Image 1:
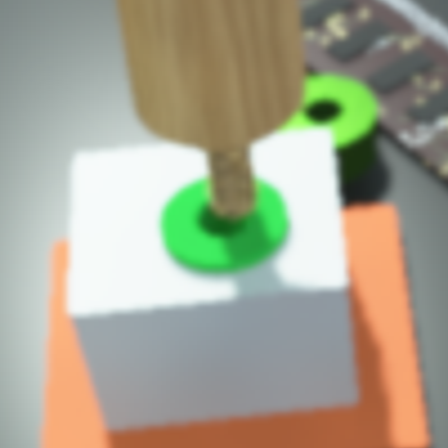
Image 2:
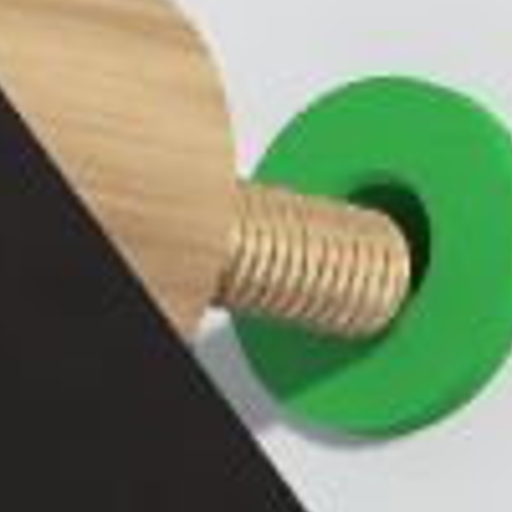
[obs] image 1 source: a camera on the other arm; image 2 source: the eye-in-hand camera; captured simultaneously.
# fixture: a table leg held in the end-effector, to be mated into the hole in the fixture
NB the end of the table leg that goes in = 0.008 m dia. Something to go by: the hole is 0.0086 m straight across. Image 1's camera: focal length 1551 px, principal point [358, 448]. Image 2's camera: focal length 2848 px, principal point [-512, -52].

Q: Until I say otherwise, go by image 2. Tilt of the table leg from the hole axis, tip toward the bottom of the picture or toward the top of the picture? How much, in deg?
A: up, 2.8 degrees
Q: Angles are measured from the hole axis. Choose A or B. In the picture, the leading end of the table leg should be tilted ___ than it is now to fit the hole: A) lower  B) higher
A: A
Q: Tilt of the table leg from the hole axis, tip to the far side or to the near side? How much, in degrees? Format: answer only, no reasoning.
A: near side, 1.4 degrees
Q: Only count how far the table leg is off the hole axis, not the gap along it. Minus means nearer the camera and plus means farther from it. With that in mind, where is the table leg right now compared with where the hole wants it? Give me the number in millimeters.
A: -2 mm
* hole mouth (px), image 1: [223, 216]
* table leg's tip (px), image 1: [234, 200]
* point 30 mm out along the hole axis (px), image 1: [196, 71]
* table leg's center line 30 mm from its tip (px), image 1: [215, 58]
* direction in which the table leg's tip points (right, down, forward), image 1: [0.03, 0.58, 0.82]
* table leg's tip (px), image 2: [360, 273]
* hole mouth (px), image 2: [364, 250]
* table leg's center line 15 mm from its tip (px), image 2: [175, 232]
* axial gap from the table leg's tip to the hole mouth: 2 mm
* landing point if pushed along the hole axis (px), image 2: [384, 280]
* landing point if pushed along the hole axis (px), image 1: [236, 210]
